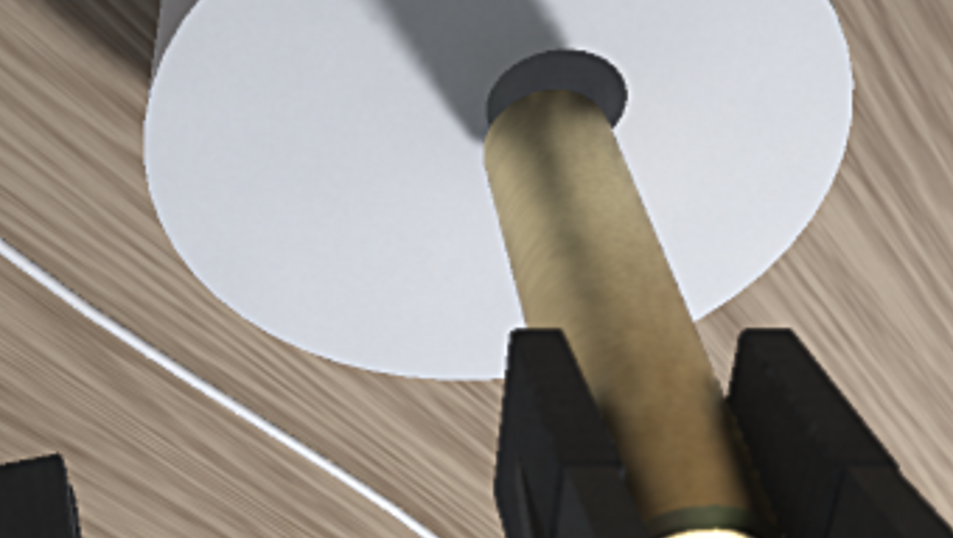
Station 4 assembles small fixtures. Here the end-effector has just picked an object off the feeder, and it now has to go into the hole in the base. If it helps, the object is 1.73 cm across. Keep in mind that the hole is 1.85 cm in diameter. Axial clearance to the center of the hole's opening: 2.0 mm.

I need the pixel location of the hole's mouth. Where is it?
[556, 104]
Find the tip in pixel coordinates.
[545, 142]
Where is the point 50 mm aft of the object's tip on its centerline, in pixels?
[620, 366]
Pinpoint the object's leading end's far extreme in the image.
[551, 186]
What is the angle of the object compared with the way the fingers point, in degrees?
10°
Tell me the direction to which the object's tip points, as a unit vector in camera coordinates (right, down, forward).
[0.00, -0.65, 0.76]
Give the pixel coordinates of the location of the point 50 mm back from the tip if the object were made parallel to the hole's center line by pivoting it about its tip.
[577, 446]
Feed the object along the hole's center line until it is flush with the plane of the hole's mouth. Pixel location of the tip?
[544, 132]
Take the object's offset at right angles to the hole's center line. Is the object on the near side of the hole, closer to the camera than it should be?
No
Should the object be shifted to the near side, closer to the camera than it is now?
Yes
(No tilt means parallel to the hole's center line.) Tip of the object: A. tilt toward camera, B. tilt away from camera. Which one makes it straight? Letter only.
A
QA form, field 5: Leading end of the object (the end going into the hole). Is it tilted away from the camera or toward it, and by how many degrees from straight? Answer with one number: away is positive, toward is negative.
14°
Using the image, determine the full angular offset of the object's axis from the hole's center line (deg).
15°
